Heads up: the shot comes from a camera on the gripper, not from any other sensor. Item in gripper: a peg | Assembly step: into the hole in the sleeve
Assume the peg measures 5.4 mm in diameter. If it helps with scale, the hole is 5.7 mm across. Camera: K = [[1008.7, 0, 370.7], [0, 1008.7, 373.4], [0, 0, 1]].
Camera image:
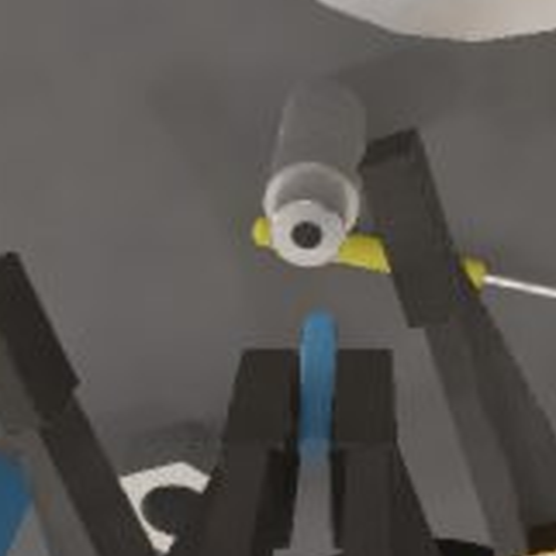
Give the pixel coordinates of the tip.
[320, 326]

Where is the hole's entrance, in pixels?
[306, 235]

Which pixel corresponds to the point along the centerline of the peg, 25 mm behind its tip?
[317, 428]

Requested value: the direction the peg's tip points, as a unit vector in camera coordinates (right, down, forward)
[-0.02, -0.65, 0.76]

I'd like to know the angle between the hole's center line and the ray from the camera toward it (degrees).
30°

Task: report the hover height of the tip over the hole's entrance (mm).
18.1 mm

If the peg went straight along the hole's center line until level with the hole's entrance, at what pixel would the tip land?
[326, 268]

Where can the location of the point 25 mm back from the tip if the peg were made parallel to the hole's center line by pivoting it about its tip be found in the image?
[308, 422]

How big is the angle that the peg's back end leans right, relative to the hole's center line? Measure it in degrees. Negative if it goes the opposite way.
3

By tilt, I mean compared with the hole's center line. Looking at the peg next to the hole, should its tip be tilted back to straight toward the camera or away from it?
Its tip should be tilted back away from the camera.

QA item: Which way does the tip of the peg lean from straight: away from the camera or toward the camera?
The tip leans 2° toward the camera.

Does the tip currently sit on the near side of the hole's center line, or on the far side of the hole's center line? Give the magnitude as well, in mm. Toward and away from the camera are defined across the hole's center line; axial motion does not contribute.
far side, 6.3 mm
